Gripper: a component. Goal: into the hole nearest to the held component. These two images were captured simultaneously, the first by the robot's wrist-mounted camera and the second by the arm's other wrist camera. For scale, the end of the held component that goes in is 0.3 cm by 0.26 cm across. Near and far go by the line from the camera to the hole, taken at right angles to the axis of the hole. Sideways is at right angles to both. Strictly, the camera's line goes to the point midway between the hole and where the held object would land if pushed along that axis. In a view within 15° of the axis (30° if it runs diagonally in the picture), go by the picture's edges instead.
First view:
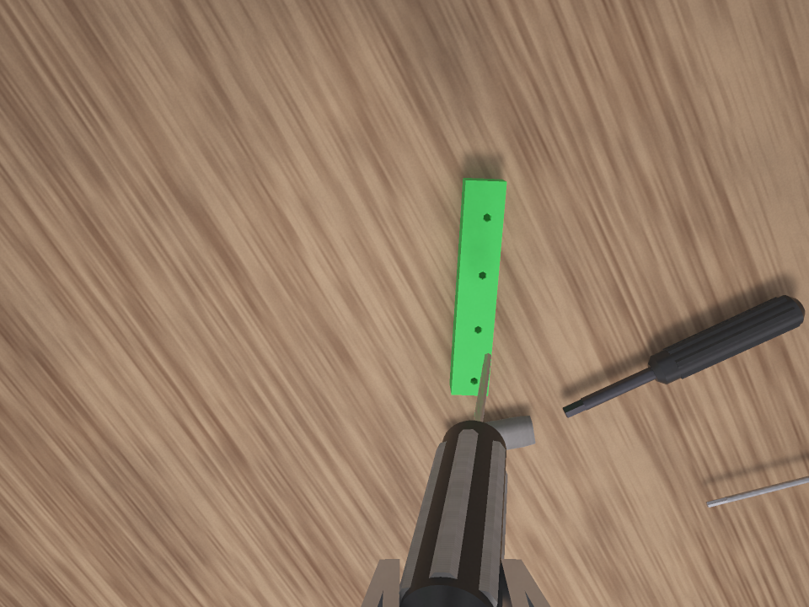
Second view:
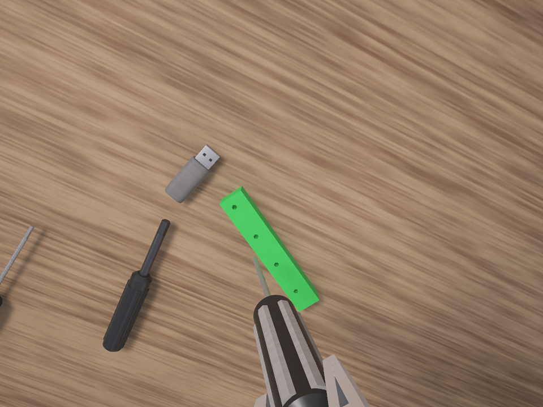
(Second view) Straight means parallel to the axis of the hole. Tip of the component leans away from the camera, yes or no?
Yes

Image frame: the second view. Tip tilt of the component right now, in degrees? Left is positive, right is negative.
+8.6°
